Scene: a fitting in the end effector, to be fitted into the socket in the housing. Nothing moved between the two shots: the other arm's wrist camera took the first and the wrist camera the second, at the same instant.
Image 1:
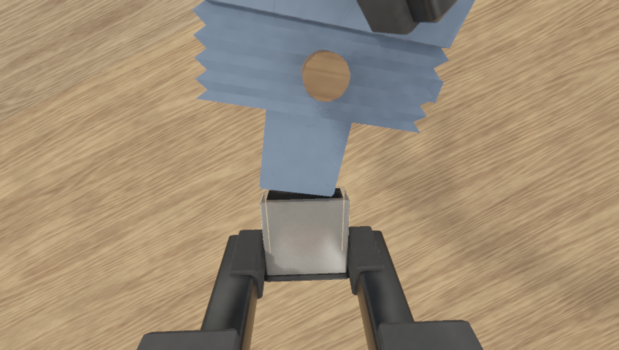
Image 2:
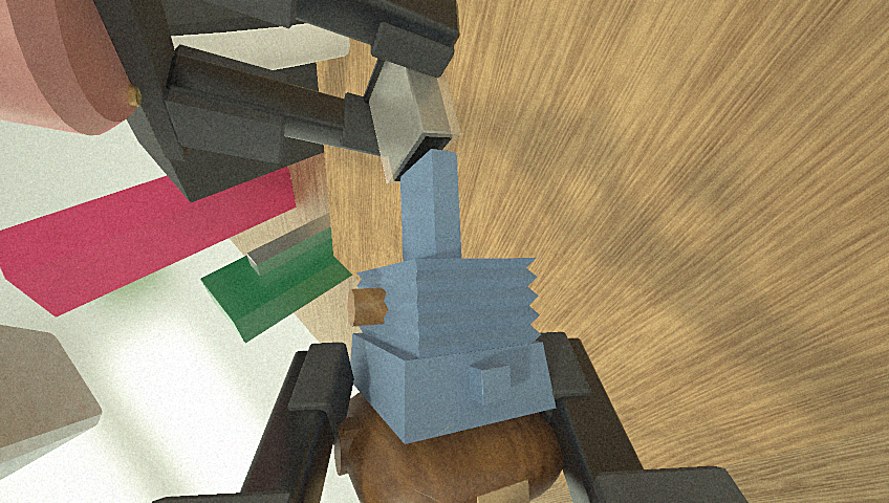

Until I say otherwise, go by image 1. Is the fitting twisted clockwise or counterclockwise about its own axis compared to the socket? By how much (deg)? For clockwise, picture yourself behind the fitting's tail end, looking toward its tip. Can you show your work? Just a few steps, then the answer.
Across its tip, its midline runs from x=262, y=183 to x=329, y=191
Matched to the socket, that would run from x=262, y=182 to x=330, y=191
So it's rolled about 2° counterclockwise
=> counterclockwise, 2°
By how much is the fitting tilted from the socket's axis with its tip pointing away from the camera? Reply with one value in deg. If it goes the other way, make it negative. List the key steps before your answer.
If it were straight, the fitting would be seen about 66° from end-on
It's seen about 59° from end-on
Its tail end leans 66 - 59 = 7° towards the camera, so its tip points away from the camera
=> 7
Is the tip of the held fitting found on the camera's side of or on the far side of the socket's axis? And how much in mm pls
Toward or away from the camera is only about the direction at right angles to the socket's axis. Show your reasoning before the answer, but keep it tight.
Image 1: tip at x=296, y=187, socket at x=304, y=193
Image 2: tip at x=425, y=165, socket at x=420, y=161
Let g be the gap along the axis, d the offset away from image 1's camera, and s the offset to the right in image 1
s ≈ -2.5 mm
In image 1 it looks 2.1 mm out along the axis: 0.9 g + 0.44 d + 0.01 s = 2.1
In image 2 it looks 1.1 mm across the axis (right is positive): 0.88 d - 0.47 s = 1.1
Solving: g = 2.4 mm, d = -0.1 mm
=> camera's side, 0.1 mm
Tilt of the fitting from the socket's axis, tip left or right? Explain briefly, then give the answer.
Tip at x=296, y=187
30 mm back along its center line: x=312, y=91
If it were straight, that would be at x=292, y=88
The difference has a component of 19.9 px right
At about 3.71 px/mm, that's 19.9 / 3.71 = 5.4 mm
Its tail end leans asin(5.4 / 30) = 10° that way, so its tip points left
=> left
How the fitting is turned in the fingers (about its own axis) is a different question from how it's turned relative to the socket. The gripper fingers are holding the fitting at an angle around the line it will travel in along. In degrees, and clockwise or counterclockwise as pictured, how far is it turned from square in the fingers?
24 degrees, clockwise
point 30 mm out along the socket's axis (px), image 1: x=302, y=97
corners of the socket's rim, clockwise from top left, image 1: x=269, y=190, x=339, y=188, x=343, y=198, x=266, y=200
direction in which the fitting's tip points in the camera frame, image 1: [-0.17, 0.87, 0.46]
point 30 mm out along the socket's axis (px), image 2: x=445, y=267
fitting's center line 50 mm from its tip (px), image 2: x=433, y=358
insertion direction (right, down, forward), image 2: [-0.23, -0.95, 0.20]
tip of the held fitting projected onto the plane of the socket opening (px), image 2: x=423, y=156
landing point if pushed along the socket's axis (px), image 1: x=296, y=194
